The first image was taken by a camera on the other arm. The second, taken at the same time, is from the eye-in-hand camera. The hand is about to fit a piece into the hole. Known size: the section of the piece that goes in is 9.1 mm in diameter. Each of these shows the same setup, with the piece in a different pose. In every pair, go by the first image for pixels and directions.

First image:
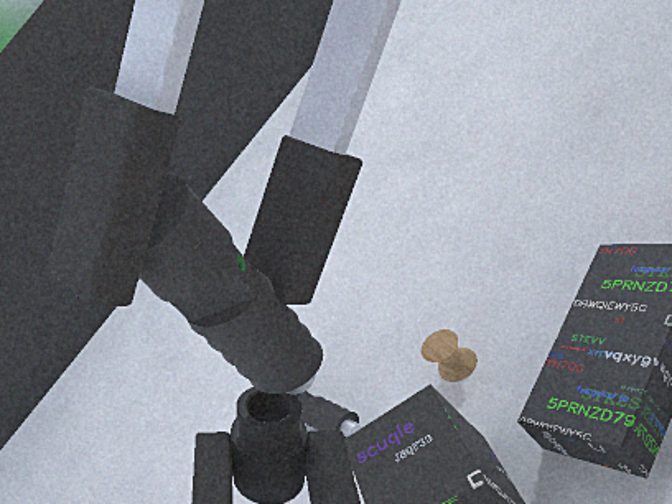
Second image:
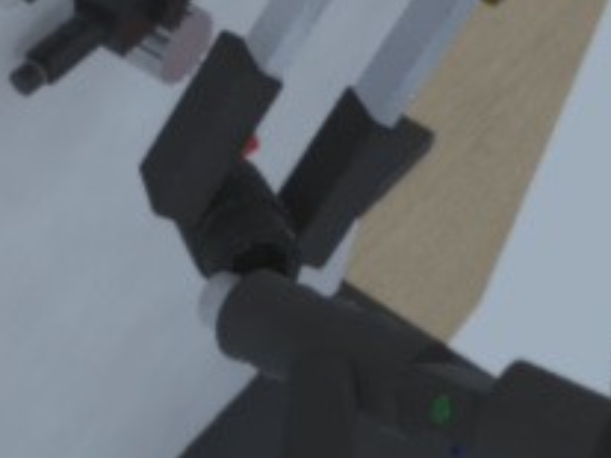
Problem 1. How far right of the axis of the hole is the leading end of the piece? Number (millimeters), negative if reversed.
6.2
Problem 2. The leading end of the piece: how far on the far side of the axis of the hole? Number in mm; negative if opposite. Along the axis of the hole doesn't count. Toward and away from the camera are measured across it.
5.8
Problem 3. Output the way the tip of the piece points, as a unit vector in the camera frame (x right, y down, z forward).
[0.51, 0.50, 0.70]

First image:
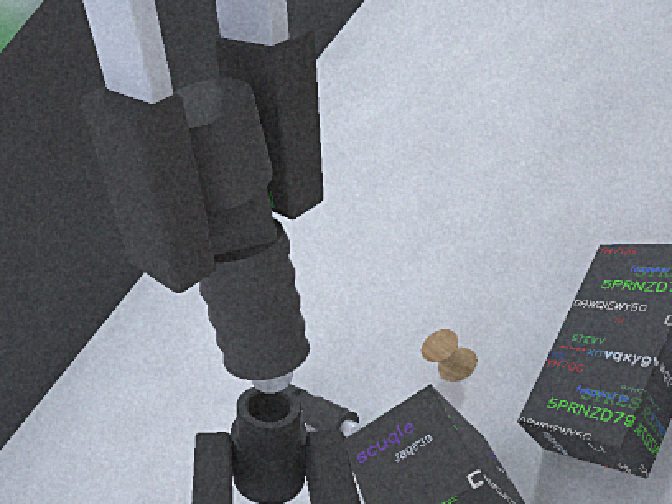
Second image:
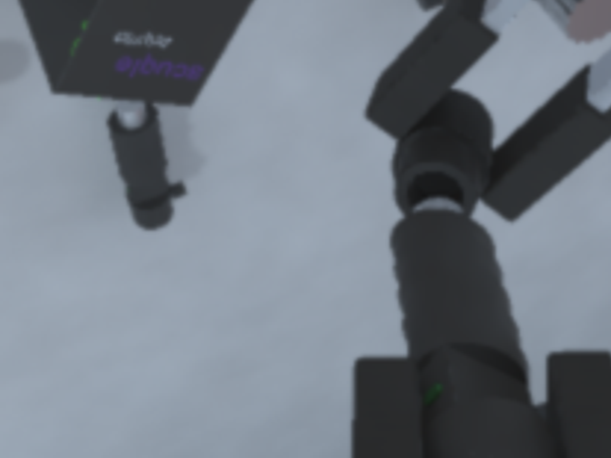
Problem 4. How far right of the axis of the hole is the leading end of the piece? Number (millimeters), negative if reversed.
0.7
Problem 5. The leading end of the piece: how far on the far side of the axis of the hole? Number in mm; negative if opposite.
-2.9
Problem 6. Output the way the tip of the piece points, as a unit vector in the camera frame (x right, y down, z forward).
[0.26, 0.73, 0.63]
